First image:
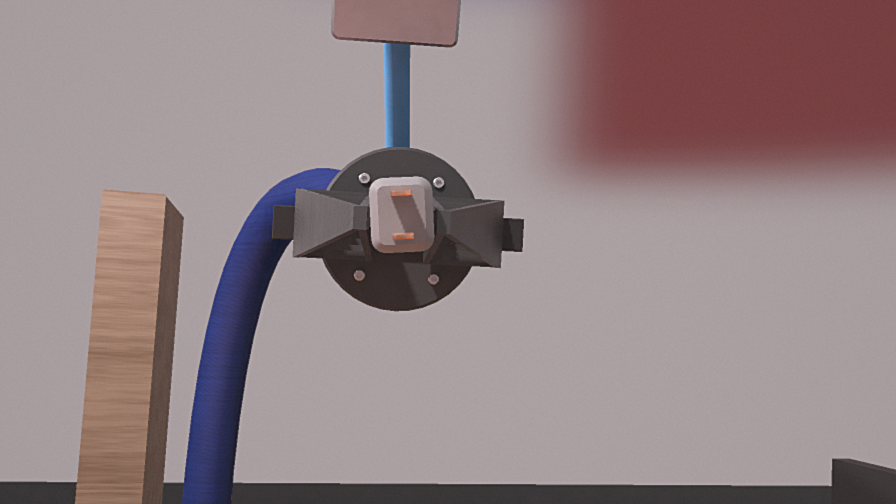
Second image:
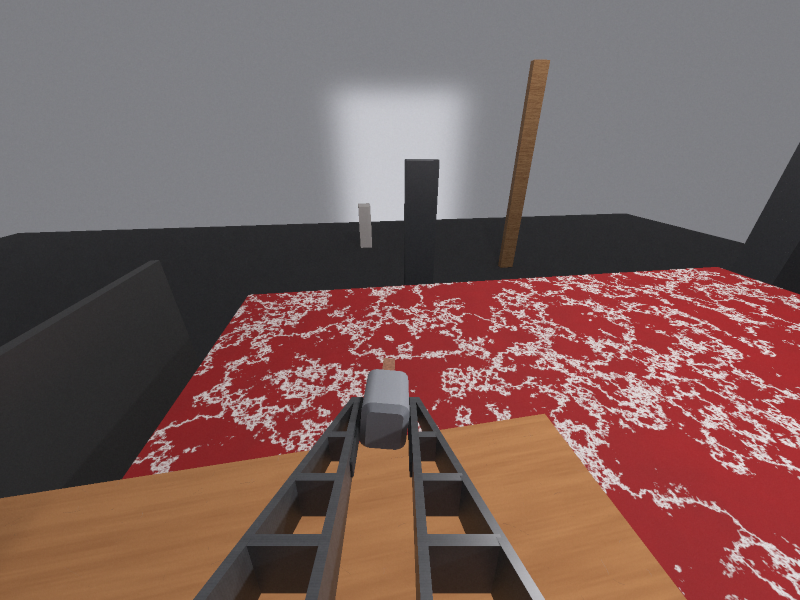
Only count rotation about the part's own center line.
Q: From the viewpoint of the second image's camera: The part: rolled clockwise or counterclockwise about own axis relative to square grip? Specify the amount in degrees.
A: 6 degrees clockwise
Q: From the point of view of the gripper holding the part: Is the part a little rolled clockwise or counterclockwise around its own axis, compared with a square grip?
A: clockwise
